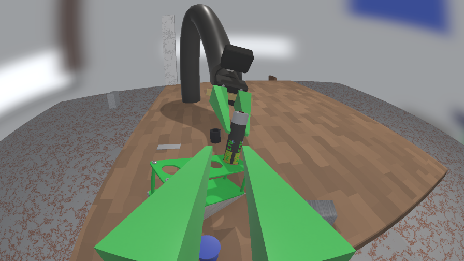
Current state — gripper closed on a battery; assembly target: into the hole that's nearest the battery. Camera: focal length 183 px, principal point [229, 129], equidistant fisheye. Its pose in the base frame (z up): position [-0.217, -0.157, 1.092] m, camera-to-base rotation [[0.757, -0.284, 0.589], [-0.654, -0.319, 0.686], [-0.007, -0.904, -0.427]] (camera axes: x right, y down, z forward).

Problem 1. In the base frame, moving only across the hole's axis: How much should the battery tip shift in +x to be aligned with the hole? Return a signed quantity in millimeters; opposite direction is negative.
3.1
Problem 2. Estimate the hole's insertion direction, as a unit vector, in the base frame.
[-0.31, 0.00, -0.95]
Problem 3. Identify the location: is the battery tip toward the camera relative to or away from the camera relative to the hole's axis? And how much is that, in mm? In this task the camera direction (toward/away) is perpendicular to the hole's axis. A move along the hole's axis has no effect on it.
Can't tell exactly from this view: probably between 16.0 mm toward and 1.0 mm away. A closer look or another angle would help.
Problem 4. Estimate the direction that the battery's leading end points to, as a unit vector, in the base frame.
[-0.32, -0.04, -0.95]
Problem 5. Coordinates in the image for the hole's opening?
[230, 161]
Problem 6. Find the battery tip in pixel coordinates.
[230, 161]
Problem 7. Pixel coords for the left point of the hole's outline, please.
[223, 159]
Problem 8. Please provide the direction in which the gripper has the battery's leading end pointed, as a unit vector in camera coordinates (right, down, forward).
[-0.20, 0.96, 0.19]
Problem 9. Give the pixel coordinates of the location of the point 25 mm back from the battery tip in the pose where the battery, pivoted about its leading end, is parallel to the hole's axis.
[234, 144]
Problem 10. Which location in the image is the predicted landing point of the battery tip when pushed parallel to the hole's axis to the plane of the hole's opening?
[230, 162]
